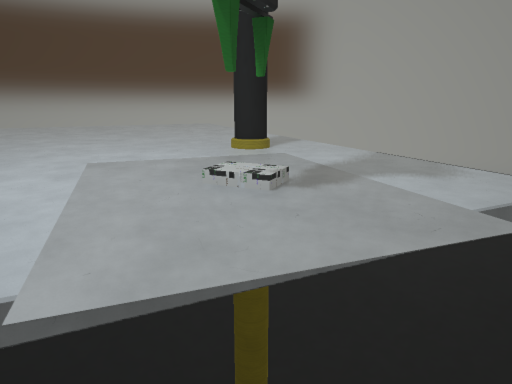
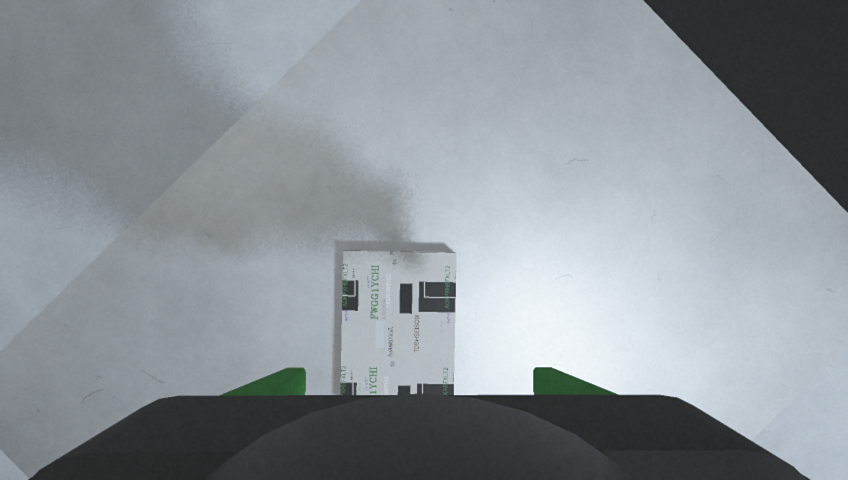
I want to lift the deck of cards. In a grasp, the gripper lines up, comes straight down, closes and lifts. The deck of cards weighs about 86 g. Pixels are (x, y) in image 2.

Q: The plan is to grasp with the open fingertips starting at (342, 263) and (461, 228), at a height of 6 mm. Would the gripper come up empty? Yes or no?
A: Yes
